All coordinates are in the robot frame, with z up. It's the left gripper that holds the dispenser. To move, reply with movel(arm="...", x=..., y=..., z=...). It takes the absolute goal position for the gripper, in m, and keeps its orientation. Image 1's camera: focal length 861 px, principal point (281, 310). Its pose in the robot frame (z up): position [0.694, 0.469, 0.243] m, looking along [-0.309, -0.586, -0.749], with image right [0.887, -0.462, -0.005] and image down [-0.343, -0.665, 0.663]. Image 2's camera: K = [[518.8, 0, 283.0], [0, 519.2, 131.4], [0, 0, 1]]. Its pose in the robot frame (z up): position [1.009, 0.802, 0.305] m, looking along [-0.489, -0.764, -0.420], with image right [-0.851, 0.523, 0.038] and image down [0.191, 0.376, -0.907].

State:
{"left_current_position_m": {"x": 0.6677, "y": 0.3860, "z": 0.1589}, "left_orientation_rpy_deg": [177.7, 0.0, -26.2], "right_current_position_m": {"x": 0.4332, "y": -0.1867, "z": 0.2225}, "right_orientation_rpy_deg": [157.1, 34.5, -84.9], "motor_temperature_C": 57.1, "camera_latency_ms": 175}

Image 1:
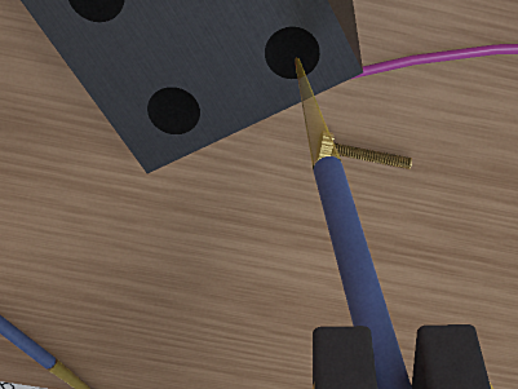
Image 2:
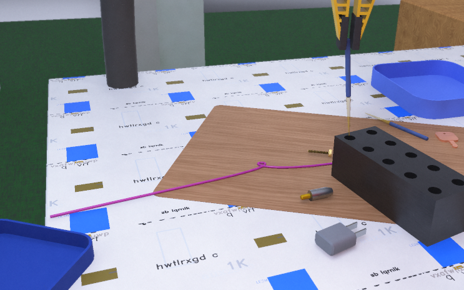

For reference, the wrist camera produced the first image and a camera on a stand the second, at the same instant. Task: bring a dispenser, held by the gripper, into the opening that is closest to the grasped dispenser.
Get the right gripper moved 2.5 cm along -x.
movel(arm="right", x=0.4082, y=-0.1867, z=0.2225)
